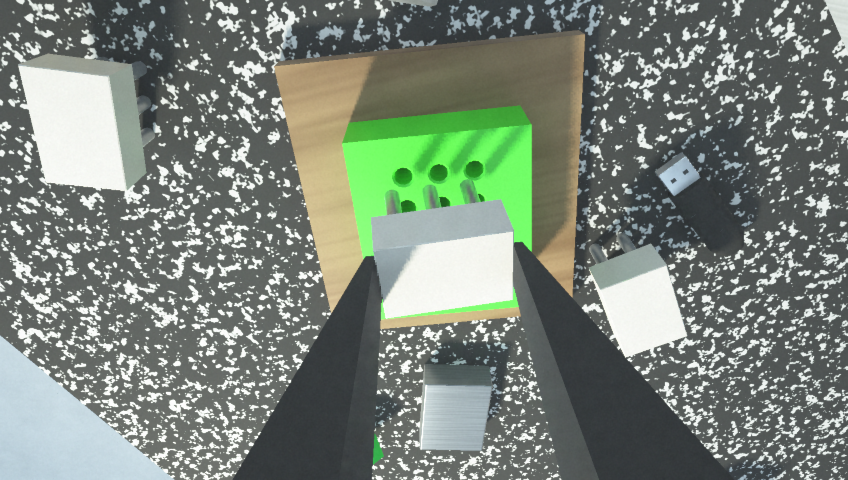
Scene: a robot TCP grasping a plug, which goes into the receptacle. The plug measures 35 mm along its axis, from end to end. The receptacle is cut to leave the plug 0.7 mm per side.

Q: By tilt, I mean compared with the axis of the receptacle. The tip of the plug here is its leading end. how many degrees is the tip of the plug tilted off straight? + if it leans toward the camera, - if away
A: +7.3°
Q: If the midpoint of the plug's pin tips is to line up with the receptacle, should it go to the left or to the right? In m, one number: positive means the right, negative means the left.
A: 0.004
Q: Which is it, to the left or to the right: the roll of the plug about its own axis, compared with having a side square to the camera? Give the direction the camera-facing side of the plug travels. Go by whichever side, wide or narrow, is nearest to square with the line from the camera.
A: Right
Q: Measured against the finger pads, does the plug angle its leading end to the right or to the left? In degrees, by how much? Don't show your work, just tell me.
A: 4.8 degrees left
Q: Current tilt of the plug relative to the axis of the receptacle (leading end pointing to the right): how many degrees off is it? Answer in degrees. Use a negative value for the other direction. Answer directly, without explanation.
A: -4.9
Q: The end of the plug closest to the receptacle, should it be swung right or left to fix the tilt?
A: It should be swung right.
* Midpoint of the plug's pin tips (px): (431, 206)
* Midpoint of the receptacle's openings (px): (440, 189)
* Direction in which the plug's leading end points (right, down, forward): [-0.12, -0.60, 0.79]
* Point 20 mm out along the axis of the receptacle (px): (443, 217)
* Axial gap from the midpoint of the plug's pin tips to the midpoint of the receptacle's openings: 0.011 m
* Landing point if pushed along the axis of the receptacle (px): (430, 191)
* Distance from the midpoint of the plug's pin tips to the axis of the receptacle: 0.004 m
